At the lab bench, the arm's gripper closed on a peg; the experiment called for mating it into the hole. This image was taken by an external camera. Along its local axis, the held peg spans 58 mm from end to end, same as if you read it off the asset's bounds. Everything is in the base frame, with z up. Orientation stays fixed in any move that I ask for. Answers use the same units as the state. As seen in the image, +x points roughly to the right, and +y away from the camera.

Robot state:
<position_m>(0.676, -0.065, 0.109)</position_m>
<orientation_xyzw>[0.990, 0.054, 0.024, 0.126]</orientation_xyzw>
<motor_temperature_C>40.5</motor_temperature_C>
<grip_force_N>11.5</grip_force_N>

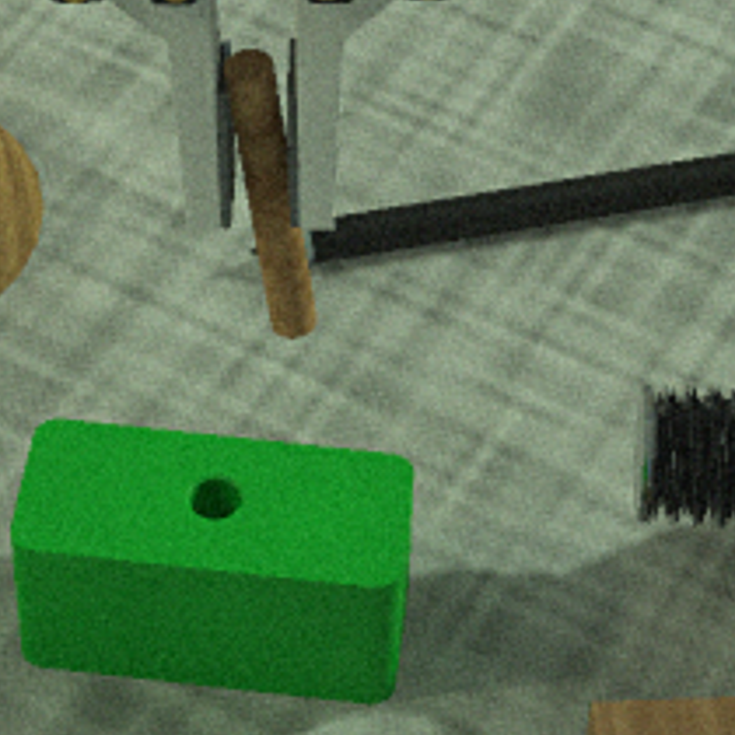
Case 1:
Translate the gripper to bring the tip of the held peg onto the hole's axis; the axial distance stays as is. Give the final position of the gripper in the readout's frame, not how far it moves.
(0.663, -0.069, 0.109)
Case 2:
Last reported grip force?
11.5 N
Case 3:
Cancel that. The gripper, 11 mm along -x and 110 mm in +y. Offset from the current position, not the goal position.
(-0.011, 0.110, 0.000)
